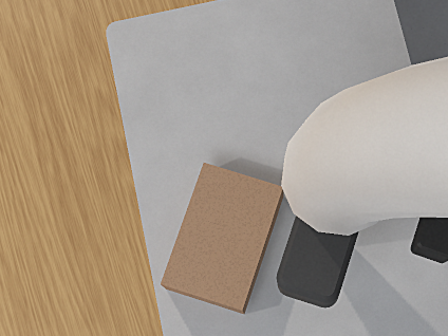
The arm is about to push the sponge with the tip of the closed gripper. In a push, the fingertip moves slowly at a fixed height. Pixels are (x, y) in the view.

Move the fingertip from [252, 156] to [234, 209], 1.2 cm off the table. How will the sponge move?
It slides along with almost no turn.
